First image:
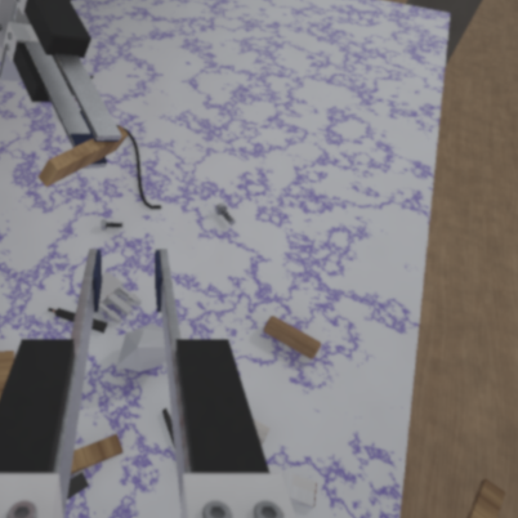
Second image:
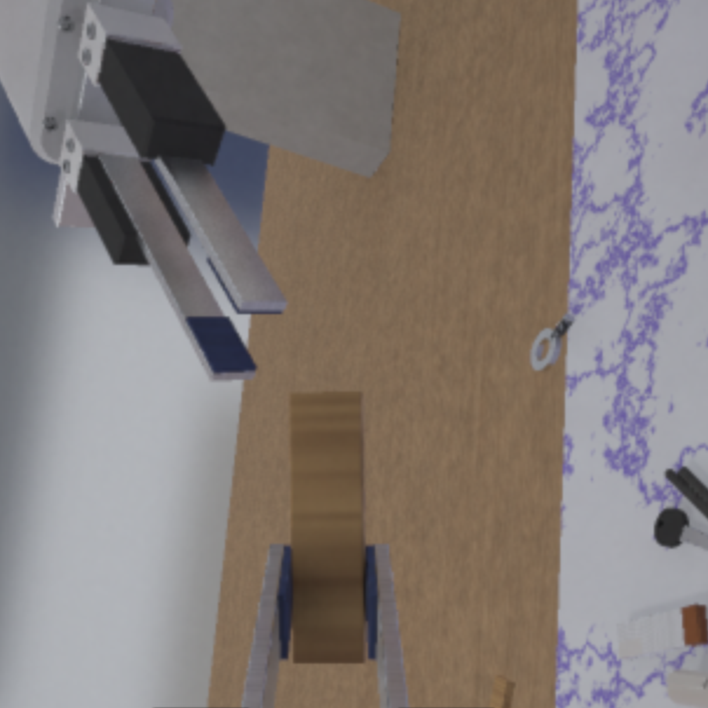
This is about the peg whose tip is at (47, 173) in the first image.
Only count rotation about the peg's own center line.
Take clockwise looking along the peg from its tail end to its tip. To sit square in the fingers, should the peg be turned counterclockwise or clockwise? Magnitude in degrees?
Clockwise, 7.6°

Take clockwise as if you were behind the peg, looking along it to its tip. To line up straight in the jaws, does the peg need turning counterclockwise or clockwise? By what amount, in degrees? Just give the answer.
Clockwise, 7.6°

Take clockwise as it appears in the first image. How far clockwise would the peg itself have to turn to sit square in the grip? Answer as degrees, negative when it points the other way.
-7.6

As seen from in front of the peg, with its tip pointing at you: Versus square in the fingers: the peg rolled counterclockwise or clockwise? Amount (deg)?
Clockwise, 7.6°
